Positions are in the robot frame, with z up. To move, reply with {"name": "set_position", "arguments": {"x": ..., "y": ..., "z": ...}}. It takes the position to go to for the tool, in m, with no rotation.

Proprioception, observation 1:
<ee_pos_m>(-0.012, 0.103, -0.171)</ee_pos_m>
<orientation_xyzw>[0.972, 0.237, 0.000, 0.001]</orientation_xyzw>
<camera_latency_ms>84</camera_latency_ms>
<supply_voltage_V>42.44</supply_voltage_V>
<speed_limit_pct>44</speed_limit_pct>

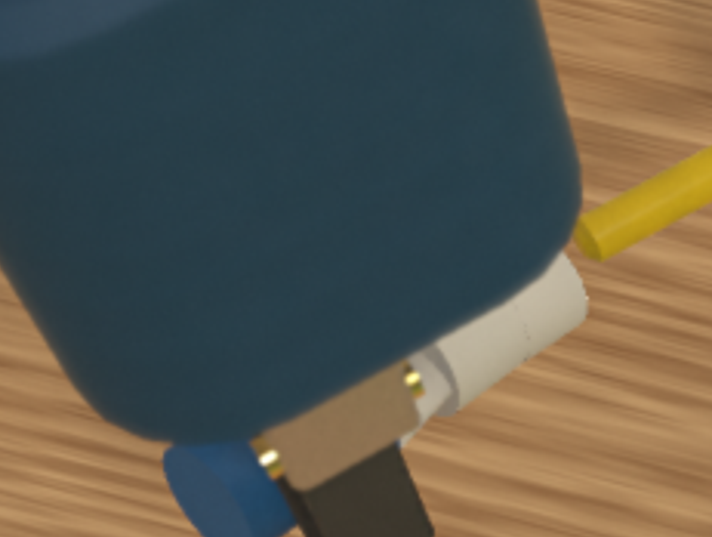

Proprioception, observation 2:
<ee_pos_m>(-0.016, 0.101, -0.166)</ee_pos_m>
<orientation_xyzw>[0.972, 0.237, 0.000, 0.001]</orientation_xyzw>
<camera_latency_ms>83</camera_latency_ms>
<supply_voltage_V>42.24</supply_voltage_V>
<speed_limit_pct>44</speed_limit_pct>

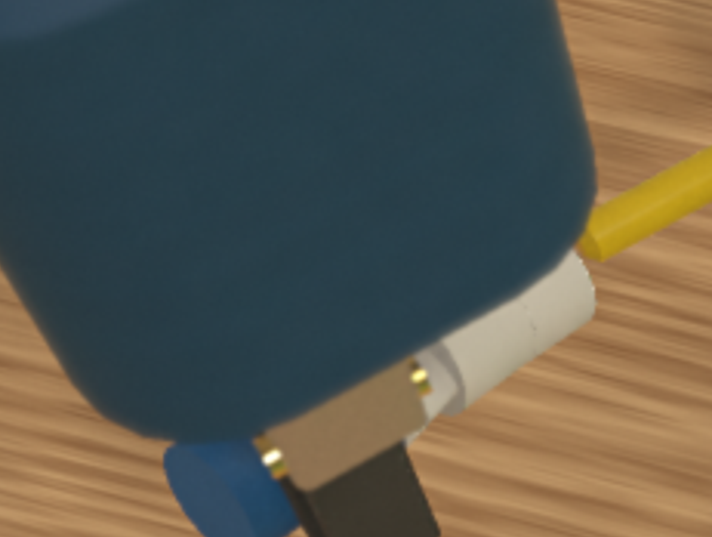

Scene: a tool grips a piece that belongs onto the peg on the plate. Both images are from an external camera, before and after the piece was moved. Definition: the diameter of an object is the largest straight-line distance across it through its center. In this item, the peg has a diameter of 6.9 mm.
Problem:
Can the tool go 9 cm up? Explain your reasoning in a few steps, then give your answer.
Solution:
Now at (-0.016, 0.101, -0.166)
Move by (0.000, 0.000, 0.090)
x: -0.016 + 0.000 = -0.016
y: 0.101 + 0.000 = 0.101
z: -0.166 + 0.090 = -0.076
Final answer: {"name": "set_position", "arguments": {"x": -0.016, "y": 0.101, "z": -0.076}}
